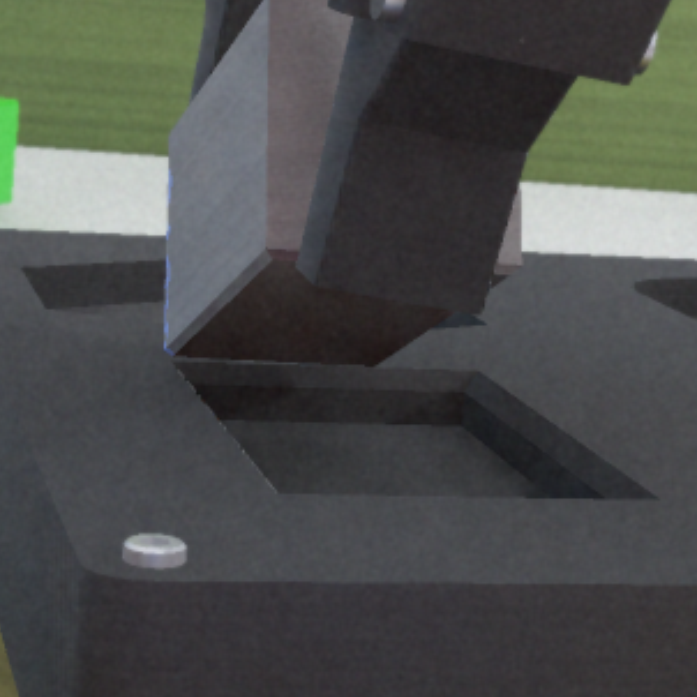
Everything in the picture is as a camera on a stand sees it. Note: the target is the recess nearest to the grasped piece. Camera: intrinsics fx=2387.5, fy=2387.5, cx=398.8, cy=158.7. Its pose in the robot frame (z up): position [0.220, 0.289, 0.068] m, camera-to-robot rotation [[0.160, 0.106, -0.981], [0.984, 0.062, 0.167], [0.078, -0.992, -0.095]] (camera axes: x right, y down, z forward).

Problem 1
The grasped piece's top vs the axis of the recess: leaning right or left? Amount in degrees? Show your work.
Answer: Leading end at (328, 318)
20 mm back along its center line: (329, 116)
If it were straight, that would be at (344, 108)
The difference has a component of 15.7 px left
At about 10.48 px/mm, that's 15.7 / 10.48 = 1.5 mm
Its top leans asin(1.5 / 20) = 4° that way, so its leading end points right
=> 4° left

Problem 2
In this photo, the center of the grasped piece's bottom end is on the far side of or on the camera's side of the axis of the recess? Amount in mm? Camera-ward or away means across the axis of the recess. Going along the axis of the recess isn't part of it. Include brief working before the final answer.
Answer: Leading end at (328, 318), recess at (391, 423)
Gap along the axis ≈ 9.9 mm
Pushed straight in, it lands at (320, 421)
Its miss has a component of 2.9 px towards the camera
Scale that way ≈ 2.15 px/mm
Offset = 2.9 / 2.15 = 1.3 mm
=> 1.3 mm to the camera's side

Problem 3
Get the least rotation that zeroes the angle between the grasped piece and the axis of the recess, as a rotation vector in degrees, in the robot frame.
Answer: [-1, 22, 0]

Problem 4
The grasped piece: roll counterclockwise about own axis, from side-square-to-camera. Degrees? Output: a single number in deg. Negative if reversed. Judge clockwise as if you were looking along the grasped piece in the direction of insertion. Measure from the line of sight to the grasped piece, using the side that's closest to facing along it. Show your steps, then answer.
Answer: Across its leading end, its midline runs from (217, 312) to (436, 325)
Square to the camera, that would run from (215, 318) to (441, 319)
So it's rolled about 15° counterclockwise
=> 15

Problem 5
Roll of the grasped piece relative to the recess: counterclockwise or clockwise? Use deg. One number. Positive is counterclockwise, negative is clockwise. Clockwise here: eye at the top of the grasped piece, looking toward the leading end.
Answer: 1

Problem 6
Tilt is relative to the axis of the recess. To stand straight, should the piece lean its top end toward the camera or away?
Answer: toward

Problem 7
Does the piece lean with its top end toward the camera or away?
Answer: away

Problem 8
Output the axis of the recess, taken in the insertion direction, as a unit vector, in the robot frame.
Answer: [0.00, 0.00, -1.00]

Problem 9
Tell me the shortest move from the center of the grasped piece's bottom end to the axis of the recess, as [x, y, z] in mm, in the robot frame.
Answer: [-0.3, 6.8, 0.0]

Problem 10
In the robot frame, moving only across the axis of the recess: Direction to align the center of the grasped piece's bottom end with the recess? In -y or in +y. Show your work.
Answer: Move right ≈ 6.7 mm, along [0.16, 0.99, 0.00]
Move away from the camera ≈ 1.3 mm, along [-0.99, 0.16, 0.00]
y: 6.7 × 0.99 + 1.3 × 0.16 = 6.8 mm
=> +y

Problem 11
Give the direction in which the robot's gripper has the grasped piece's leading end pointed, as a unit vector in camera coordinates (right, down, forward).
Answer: [0.00, 0.96, -0.27]

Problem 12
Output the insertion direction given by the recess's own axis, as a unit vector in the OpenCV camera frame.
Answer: [-0.08, 0.99, 0.09]

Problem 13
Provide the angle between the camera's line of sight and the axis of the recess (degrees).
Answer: 78
